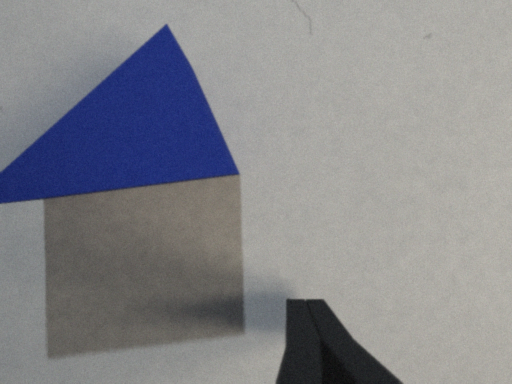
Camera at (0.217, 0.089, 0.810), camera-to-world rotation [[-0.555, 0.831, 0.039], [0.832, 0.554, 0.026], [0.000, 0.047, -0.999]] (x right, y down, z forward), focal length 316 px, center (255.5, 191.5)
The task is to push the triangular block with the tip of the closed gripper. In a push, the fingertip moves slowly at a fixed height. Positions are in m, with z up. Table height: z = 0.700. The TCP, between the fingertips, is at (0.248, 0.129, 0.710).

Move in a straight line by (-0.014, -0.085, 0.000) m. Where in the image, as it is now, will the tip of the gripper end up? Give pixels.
(104, 142)

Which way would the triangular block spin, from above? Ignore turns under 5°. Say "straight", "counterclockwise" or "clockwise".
clockwise
